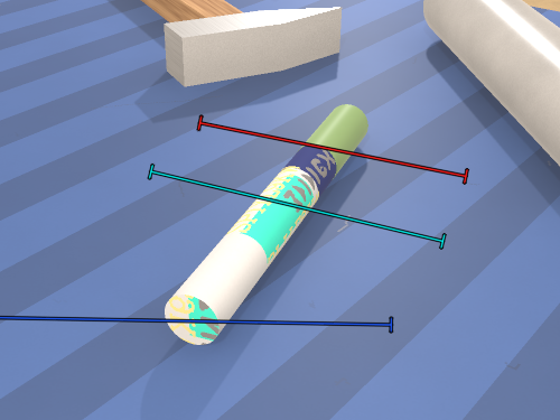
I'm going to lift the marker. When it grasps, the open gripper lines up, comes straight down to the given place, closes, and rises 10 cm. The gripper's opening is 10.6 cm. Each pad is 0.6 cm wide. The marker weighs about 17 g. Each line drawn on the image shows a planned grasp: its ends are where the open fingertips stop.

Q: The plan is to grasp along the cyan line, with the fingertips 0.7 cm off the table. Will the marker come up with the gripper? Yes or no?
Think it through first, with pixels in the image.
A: Open fingertips: (151, 171) and (442, 241)
Way in: clear.
The fingers overlap it by 0.9 cm from their tips.
Width at the pads: 1.5 cm
Once gripped, the pads press on it head-on.
Weight: about 17 g
Center of mass: (285, 202), 0.0 cm horizontally from the middle of where it's gripped
The pads can hold that.
Answer: Yes
